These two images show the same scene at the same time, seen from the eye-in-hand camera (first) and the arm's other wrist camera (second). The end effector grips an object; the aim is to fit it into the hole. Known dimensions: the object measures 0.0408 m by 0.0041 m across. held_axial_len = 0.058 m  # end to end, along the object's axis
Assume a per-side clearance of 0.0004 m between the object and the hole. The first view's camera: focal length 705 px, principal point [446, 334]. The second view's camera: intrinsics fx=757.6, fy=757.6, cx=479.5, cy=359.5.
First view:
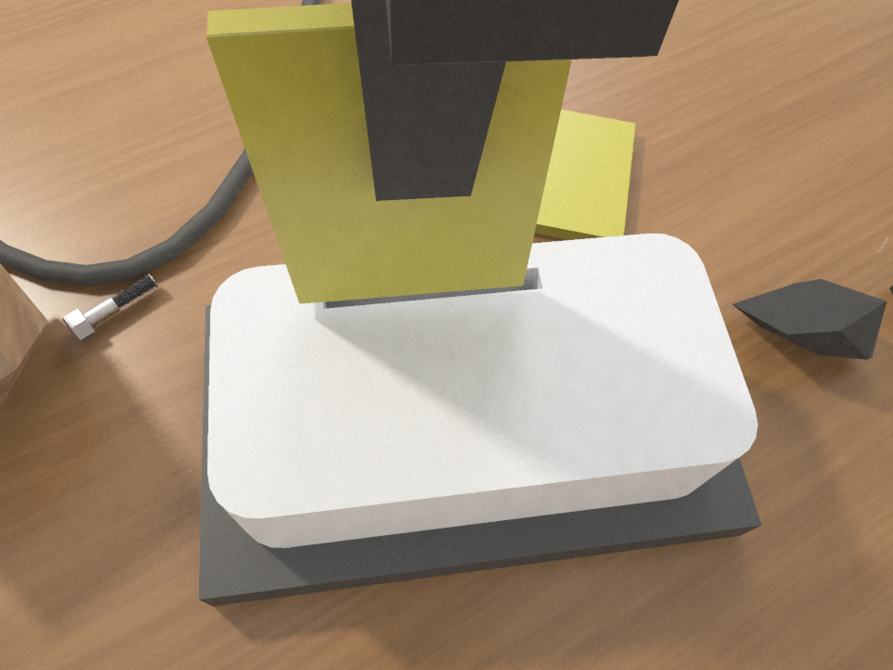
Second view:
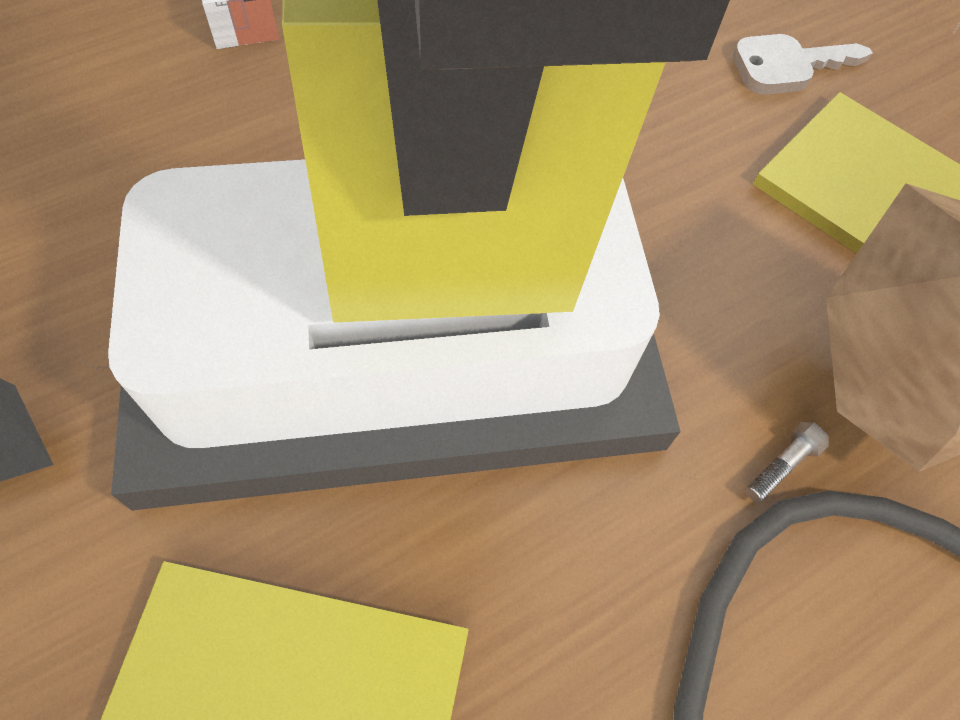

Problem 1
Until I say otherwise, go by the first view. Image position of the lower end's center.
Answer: [411, 285]
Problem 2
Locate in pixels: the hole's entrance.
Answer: [433, 287]
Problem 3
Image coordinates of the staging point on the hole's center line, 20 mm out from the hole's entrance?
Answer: [437, 224]
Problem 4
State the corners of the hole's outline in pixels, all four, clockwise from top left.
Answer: [322, 286], [538, 267], [543, 288], [323, 308]
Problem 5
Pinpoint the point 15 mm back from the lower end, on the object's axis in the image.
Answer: [408, 238]
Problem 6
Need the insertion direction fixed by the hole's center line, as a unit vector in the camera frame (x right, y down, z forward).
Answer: [-0.05, 0.46, 0.89]
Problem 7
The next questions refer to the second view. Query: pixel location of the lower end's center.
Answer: [454, 307]
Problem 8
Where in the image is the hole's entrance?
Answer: [429, 326]
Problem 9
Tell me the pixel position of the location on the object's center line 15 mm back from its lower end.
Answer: [459, 256]
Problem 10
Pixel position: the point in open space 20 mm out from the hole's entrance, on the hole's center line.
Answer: [428, 259]
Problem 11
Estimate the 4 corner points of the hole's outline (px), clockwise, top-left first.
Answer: [308, 325], [544, 303], [549, 327], [309, 349]
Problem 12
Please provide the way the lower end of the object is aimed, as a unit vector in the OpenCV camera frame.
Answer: [-0.08, 0.46, 0.88]
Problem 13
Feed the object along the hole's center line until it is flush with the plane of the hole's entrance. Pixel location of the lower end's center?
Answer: [453, 317]
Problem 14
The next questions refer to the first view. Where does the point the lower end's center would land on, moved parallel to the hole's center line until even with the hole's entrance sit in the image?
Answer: [411, 295]
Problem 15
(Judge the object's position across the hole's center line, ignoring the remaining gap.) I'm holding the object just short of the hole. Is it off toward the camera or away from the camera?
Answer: It's off toward the camera.
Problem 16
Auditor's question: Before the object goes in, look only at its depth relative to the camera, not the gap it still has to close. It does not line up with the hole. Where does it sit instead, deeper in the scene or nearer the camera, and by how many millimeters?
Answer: Nearer the camera, 1.9 mm
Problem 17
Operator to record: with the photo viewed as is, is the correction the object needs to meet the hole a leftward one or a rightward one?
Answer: Rightward
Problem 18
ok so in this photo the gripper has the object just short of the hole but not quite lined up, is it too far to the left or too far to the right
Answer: too far to the left
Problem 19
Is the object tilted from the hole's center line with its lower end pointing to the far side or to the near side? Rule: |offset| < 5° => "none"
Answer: none
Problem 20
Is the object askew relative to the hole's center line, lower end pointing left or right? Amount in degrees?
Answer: 2.0° right
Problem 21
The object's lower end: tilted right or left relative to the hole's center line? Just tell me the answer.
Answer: Right
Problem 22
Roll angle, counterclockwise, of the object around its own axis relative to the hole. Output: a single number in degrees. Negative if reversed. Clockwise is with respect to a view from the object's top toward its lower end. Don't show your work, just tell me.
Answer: -1.8
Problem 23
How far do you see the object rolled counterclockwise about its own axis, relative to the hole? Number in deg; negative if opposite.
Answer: -1.8
